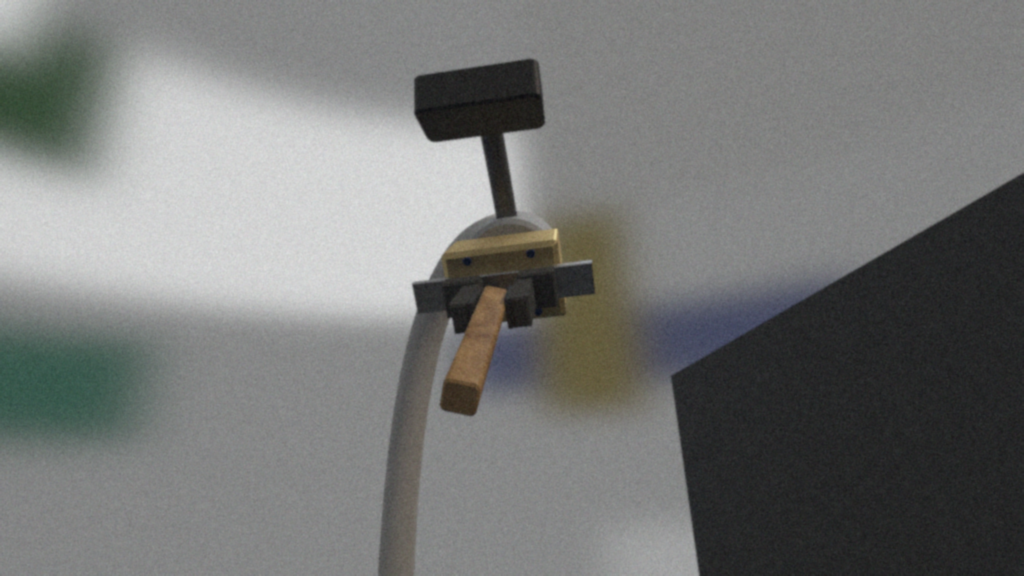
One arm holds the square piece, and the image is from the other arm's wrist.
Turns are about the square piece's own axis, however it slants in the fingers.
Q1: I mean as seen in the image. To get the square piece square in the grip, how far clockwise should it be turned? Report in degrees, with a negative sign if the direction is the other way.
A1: -18.9
